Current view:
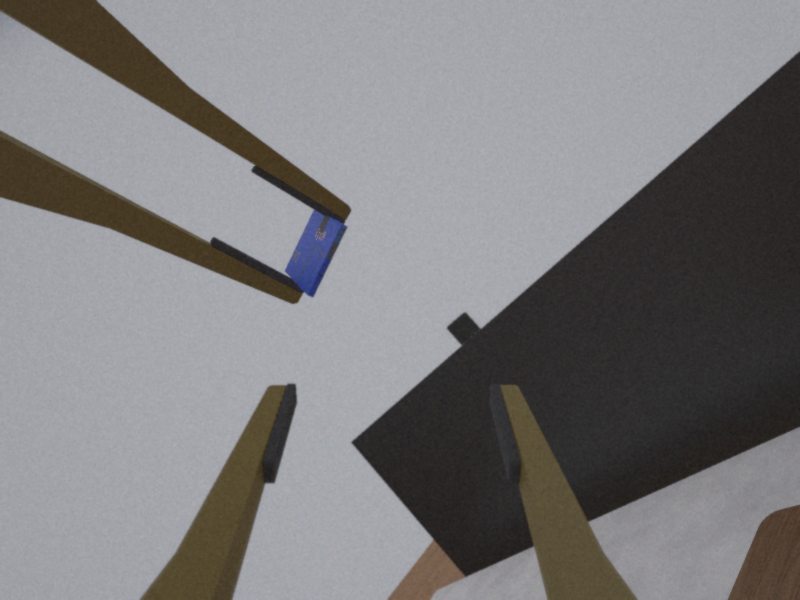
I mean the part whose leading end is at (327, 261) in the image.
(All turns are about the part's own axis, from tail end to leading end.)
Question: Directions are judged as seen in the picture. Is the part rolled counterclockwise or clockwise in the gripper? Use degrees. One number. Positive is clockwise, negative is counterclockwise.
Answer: -4.9

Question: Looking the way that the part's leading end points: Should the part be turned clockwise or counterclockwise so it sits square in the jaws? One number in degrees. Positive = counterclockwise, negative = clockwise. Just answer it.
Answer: +4.9

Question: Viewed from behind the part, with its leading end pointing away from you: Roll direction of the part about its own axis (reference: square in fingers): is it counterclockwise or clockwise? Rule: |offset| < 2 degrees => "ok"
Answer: clockwise

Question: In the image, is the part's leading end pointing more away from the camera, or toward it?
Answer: toward

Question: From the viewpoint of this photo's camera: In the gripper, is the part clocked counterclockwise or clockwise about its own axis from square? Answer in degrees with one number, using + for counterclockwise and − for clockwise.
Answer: +4.9
